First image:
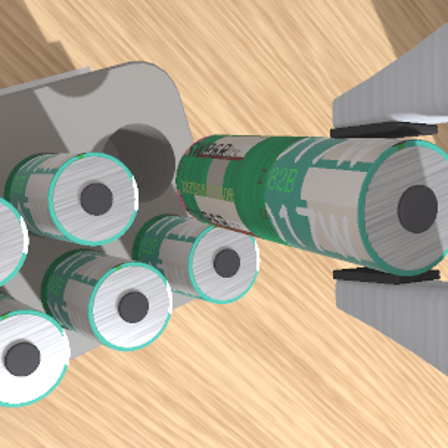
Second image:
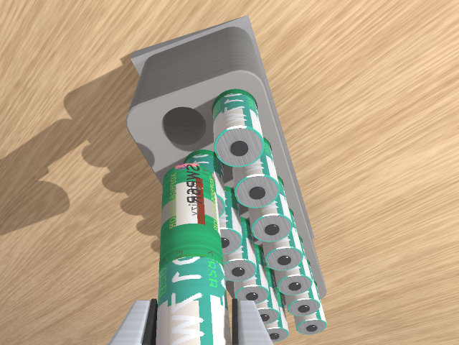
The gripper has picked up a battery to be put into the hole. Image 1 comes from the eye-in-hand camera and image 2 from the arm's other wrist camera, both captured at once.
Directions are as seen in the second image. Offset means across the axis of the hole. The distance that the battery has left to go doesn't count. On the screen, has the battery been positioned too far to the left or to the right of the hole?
It has been positioned too far to the right.

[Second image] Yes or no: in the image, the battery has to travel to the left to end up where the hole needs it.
Yes

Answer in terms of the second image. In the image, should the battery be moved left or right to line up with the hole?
Left

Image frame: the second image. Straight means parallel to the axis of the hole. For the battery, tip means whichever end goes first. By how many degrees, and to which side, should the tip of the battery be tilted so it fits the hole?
4° to the right

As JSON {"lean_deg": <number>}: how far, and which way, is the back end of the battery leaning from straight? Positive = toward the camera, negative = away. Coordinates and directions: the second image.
{"lean_deg": -5}
